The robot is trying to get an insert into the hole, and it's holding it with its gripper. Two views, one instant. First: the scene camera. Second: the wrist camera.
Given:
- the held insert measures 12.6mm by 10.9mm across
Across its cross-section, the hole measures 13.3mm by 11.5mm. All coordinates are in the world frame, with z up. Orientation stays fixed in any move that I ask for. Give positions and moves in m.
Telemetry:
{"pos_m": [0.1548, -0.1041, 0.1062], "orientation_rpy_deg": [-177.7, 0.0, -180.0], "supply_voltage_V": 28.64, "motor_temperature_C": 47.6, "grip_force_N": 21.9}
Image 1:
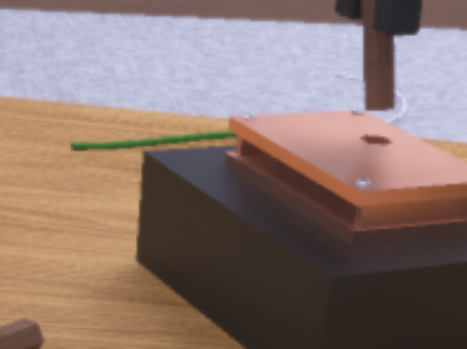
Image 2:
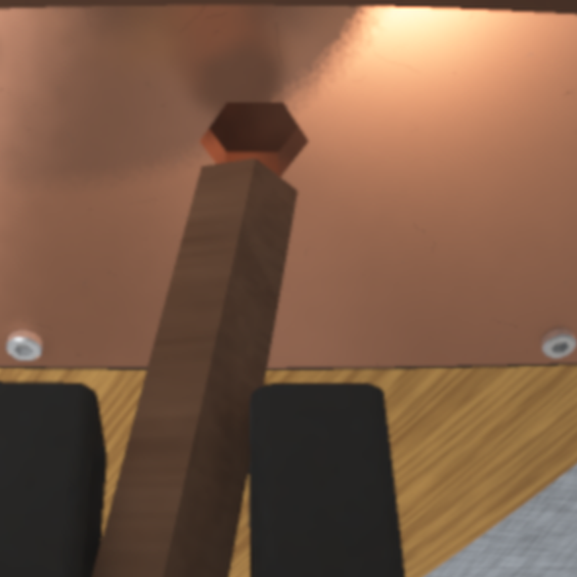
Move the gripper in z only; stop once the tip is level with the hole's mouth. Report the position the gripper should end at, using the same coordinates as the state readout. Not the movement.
[0.1548, -0.1041, 0.0947]
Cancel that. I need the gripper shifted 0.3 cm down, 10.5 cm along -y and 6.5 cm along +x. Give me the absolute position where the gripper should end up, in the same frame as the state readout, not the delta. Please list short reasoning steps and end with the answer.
Now at [0.1548, -0.1041, 0.1062]
Move by [0.0650, -0.1050, -0.0030]
x: 0.1548 + 0.0650 = 0.2198
y: -0.1041 - 0.1050 = -0.2091
z: 0.1062 - 0.0030 = 0.1032
=> [0.2198, -0.2091, 0.1032]
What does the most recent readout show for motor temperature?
47.6 C
